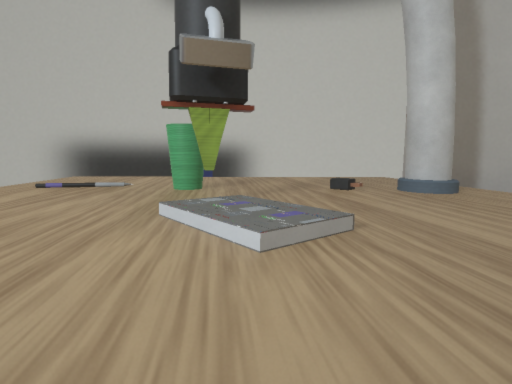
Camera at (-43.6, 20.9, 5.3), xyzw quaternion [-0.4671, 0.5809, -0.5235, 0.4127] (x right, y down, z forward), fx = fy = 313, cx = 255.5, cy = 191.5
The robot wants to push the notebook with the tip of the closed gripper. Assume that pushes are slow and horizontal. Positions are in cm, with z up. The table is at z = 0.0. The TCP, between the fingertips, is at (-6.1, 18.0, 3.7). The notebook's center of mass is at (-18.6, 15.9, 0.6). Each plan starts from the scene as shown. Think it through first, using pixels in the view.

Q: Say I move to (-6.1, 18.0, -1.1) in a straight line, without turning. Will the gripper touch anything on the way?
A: Path of the gripper's tip: (209, 170) to (209, 210)
Height above the table: 3.7 cm to -1.1 cm
After 3.7 cm, a finger hits the table at (209, 201).
Answer: Yes

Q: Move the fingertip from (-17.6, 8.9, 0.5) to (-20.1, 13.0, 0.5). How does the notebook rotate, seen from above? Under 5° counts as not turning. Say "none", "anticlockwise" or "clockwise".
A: Center of mass: (246, 214)
Path: (321, 210) to (286, 217)
Looking along the push, its line passes 2.7 cm left of the center of mass.
Pushing on the left turns it clockwise.
Answer: clockwise

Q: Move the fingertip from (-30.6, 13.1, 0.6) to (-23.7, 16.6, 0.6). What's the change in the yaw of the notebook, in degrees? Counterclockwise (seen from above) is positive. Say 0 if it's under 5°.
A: Center of mass: (246, 214)
Path: (353, 258) to (252, 229)
Looking along the push, its line passes 2.8 cm left of the center of mass.
Pushing on the left turns it clockwise.
Answer: -10
